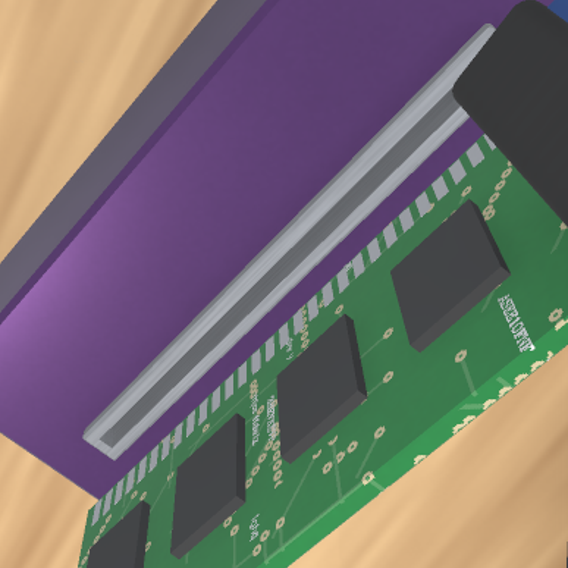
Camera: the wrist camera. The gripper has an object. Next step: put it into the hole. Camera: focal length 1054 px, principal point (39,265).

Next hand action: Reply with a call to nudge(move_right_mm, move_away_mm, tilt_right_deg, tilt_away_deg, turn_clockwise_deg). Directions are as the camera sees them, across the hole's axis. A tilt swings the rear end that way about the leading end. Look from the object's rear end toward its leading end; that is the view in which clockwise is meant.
nudge(0.0, -0.1, 0, 0, 0)
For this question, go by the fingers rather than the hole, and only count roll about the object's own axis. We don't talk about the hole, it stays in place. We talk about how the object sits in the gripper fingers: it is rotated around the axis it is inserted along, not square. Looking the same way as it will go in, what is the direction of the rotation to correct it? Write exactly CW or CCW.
CCW
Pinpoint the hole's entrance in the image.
(277,274)
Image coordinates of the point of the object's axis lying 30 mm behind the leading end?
(296,545)
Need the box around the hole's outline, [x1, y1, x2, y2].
[102, 55, 499, 444]
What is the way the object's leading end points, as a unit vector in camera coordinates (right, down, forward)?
[0.17, -0.46, 0.87]
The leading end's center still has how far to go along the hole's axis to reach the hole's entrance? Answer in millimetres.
12.9 mm
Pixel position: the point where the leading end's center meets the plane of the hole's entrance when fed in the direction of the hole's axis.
(277,274)
